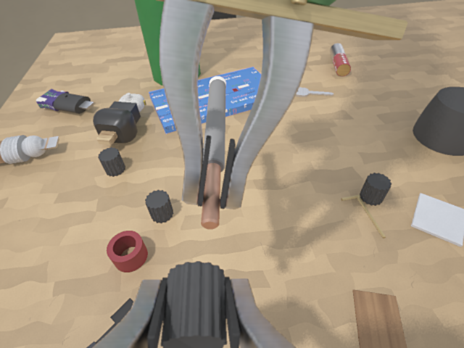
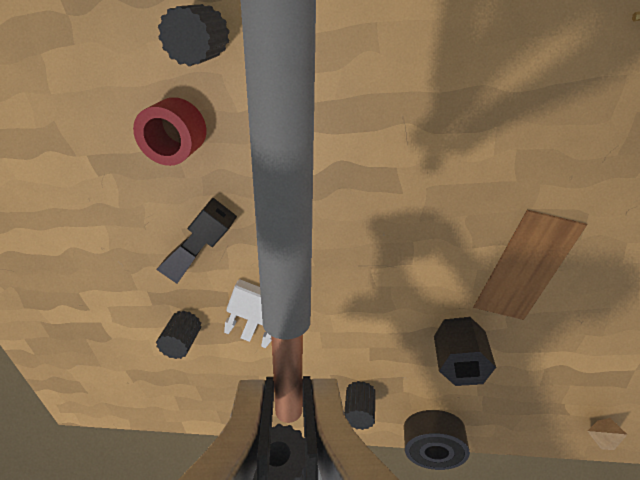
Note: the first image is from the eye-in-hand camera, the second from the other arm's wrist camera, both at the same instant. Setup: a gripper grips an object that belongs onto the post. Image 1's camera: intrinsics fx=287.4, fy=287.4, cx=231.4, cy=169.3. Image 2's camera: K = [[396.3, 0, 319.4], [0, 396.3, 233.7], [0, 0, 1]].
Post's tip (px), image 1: [210, 225]
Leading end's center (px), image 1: [196, 274]
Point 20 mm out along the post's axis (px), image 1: [207, 270]
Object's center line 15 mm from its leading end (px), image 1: [195, 317]
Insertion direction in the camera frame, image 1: [-0.01, -0.72, 0.70]
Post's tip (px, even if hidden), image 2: [289, 412]
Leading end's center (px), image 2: [277, 453]
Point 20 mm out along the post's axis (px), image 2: [289, 451]
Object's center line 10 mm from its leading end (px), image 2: [279, 470]
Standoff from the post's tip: 21.7 mm
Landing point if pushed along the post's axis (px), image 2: [275, 411]
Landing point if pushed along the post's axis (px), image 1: [200, 225]

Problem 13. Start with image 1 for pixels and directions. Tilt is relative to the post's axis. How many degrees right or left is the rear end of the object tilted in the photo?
3° right.

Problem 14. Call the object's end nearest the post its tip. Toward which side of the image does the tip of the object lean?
Left

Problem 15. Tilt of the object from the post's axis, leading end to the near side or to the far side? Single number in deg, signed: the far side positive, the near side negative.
0

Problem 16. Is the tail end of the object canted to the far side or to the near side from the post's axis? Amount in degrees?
0 degrees
